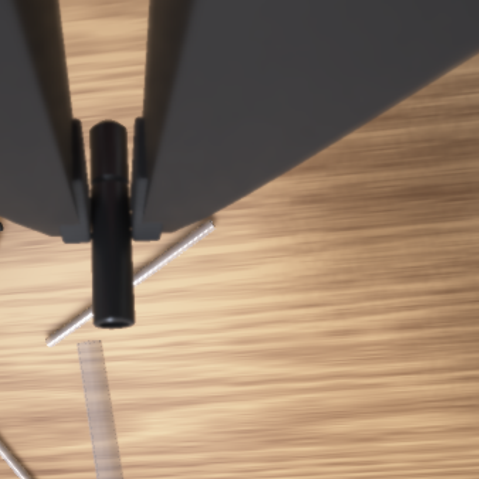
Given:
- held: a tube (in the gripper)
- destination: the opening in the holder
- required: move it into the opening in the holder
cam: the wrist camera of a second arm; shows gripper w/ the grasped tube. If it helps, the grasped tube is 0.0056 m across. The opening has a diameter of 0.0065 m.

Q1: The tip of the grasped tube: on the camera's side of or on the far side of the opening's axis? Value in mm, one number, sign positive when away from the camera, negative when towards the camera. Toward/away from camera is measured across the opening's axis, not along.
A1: 9.7
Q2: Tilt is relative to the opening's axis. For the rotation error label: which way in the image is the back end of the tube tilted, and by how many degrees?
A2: Right, 8°
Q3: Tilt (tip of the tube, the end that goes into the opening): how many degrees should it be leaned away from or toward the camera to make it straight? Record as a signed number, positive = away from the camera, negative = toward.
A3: 5°
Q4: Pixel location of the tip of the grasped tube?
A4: (89, 342)
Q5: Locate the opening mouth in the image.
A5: (114, 325)
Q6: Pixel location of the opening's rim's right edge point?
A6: (129, 324)
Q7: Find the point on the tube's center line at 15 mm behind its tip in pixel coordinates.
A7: (99, 411)
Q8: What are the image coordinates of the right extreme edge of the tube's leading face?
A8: (101, 340)
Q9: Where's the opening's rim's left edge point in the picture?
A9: (98, 325)
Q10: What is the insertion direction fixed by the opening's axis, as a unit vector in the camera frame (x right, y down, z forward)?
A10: [-0.03, -0.94, 0.35]
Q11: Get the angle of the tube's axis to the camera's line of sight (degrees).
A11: 84
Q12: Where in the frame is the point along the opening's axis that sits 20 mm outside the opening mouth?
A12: (117, 426)
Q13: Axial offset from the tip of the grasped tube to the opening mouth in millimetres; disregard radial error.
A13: 1.6 mm
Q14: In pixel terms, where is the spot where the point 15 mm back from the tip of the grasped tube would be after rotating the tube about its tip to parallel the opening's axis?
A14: (90, 412)
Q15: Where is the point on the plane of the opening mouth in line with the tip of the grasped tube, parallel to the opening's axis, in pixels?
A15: (88, 335)
